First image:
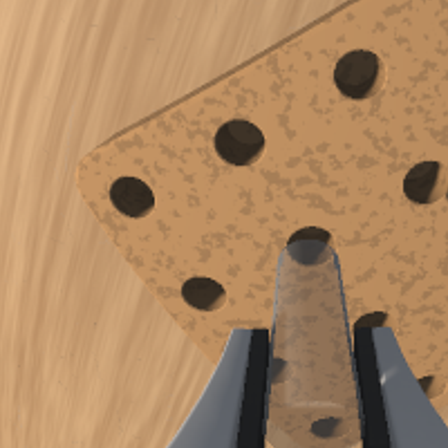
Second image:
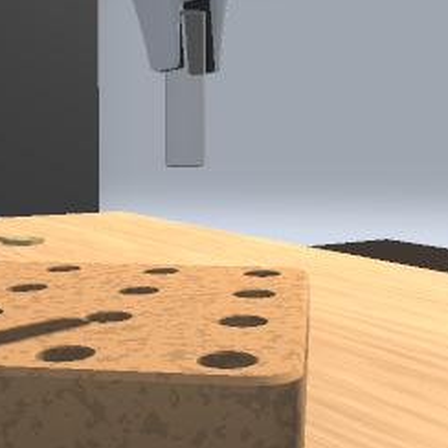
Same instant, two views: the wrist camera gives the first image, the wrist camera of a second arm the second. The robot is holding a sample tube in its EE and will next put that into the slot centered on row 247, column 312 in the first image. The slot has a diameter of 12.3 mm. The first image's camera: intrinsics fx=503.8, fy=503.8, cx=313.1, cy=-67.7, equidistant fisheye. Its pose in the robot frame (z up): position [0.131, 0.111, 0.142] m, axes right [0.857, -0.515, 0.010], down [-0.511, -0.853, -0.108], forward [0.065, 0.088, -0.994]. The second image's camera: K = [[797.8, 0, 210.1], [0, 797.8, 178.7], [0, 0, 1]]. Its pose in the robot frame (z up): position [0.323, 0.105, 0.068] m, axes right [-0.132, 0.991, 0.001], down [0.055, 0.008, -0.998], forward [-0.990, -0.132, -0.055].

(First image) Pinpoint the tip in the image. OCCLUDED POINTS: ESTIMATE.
(308, 262)
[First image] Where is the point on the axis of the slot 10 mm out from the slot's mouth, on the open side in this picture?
(312, 266)
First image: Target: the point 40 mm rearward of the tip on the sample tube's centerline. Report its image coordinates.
(313, 419)
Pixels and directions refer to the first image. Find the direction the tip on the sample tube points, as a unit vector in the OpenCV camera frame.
[-0.02, 0.13, 0.99]
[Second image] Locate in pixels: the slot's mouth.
(137, 290)
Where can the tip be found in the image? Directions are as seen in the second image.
(184, 166)
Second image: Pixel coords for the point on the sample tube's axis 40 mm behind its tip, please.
(185, 20)
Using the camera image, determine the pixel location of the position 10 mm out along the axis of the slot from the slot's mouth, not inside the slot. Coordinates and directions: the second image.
(136, 256)
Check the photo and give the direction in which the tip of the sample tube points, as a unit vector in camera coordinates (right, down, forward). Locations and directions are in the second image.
[-0.01, 1.00, 0.08]
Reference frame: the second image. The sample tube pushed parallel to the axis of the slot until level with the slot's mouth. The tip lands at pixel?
(184, 297)
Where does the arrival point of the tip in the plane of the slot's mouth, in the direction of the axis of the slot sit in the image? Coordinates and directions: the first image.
(308, 187)
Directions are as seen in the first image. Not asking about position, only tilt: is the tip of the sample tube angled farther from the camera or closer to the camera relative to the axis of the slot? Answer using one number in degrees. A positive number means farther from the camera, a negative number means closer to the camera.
+1.2
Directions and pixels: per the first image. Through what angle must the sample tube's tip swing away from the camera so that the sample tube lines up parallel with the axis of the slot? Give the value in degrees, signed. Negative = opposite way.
-1.2
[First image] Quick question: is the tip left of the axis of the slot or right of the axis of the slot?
Left
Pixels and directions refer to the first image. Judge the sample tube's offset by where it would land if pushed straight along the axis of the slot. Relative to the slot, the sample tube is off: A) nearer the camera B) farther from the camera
A
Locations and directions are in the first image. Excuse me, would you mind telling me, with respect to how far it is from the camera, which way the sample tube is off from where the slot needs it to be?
Too near the camera
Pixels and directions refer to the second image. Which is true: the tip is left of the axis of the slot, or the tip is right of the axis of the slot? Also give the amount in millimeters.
Right, 13.7 mm
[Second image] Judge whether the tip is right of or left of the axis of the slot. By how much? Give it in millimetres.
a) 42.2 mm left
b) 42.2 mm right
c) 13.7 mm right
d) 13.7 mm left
c
